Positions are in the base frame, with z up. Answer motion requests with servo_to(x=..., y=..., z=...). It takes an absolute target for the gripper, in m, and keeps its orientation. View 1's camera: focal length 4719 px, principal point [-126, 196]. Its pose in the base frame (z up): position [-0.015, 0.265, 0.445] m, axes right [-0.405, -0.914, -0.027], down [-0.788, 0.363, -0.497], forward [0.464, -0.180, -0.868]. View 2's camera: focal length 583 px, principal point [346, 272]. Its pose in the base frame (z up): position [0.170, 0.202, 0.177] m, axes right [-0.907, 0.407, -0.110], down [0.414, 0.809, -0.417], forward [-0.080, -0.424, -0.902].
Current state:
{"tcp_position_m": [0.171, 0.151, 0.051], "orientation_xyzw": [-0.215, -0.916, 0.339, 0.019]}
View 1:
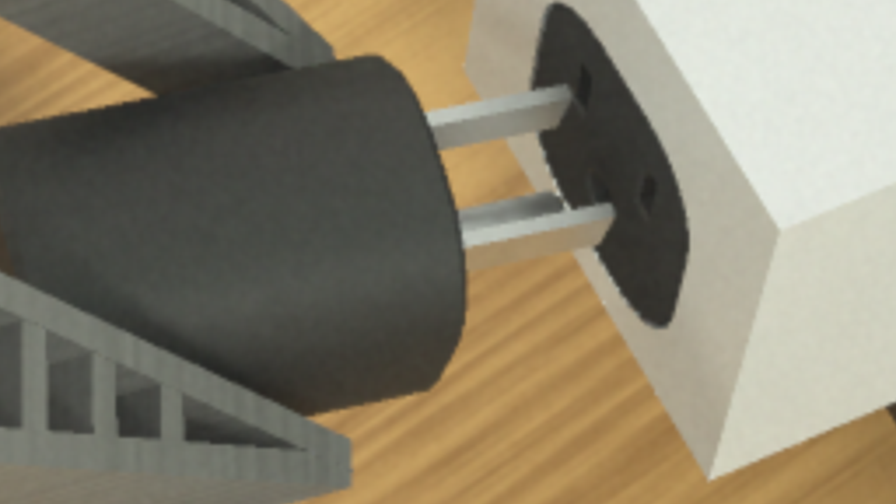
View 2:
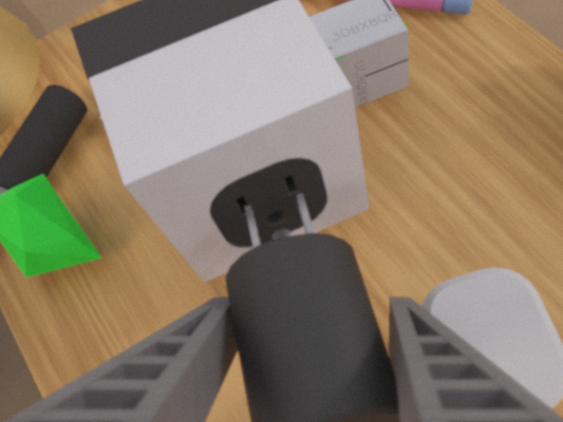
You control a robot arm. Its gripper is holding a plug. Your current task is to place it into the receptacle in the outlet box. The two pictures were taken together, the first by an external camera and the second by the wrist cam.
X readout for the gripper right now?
0.171
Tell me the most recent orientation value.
[-0.215, -0.916, 0.339, 0.019]
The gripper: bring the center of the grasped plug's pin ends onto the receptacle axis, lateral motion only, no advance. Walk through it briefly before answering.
Now at [0.171, 0.151, 0.051]
Move by [0.000, 0.000, 0.001]
x: 0.171 + 0.000 = 0.171
y: 0.151 + 0.000 = 0.151
z: 0.051 + 0.001 = 0.052
=> servo_to(x=0.171, y=0.151, z=0.052)
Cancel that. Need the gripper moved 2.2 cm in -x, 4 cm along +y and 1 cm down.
servo_to(x=0.149, y=0.191, z=0.041)
